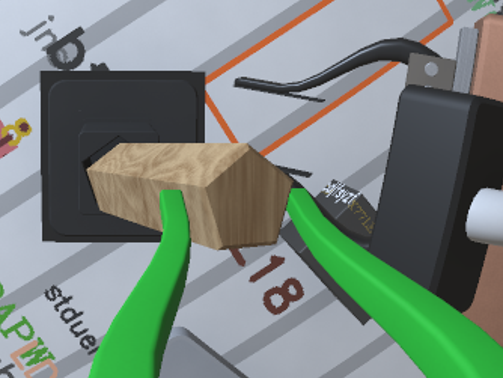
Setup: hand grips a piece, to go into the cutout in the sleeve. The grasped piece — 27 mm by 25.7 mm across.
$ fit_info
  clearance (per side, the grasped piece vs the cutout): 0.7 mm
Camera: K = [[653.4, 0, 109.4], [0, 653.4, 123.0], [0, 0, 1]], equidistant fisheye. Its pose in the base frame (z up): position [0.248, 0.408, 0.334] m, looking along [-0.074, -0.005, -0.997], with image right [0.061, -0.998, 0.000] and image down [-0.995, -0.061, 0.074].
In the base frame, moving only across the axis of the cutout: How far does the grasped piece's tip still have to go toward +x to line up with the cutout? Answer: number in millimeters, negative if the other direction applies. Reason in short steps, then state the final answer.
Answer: Move to the right ≈ -0.1 mm, along [0.06, -1.00, 0.00]
Move toward the bottom of the picture ≈ -0.9 mm, along [-1.00, -0.06, 0.00]
x: -0.1 × 0.06 + -0.9 × -1.0 = 0.9 mm
Answer: +0.9
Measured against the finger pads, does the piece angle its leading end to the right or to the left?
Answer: Left
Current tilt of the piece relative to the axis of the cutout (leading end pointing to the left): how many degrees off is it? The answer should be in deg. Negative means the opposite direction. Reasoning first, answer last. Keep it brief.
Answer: Leading end at (119, 179)
50 mm back along its center line: (167, 188)
If it were straight, that would be at (121, 205)
The difference has a component of 46.6 px to the right
At about 3.17 px/mm, that's 46.6 / 3.17 = 14.7 mm
Its tail end leans asin(14.7 / 50) = 17° that way, so its leading end points to the left
Answer: +17
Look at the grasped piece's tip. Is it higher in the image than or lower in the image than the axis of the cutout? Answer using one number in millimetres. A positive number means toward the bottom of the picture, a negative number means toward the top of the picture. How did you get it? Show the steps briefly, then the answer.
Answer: Leading end at (119, 179), cutout at (118, 173)
Gap along the axis ≈ 9.4 mm
Pushed straight in, it lands at (119, 176)
Its miss has a component of 2.2 px toward the bottom of the picture
Scale that way ≈ 2.45 px/mm
Offset = 2.2 / 2.45 = 0.9 mm
Answer: +0.9
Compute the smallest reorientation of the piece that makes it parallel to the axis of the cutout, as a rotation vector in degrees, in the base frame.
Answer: [-17, -7, 0]
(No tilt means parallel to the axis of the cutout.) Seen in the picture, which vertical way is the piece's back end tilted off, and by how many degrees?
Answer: Up, 6°
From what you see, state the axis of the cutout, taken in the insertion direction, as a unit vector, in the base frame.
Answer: [0.00, 0.00, -1.00]
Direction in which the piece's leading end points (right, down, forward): [-0.29, 0.03, 0.96]
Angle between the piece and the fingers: 26°
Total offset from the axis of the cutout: 0.9 mm
